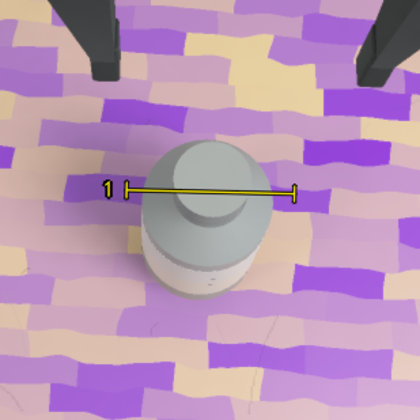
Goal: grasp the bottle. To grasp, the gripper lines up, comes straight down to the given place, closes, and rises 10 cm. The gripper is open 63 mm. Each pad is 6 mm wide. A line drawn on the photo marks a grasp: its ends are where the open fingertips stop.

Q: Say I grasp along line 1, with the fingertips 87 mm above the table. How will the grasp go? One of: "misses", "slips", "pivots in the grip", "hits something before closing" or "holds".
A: holds
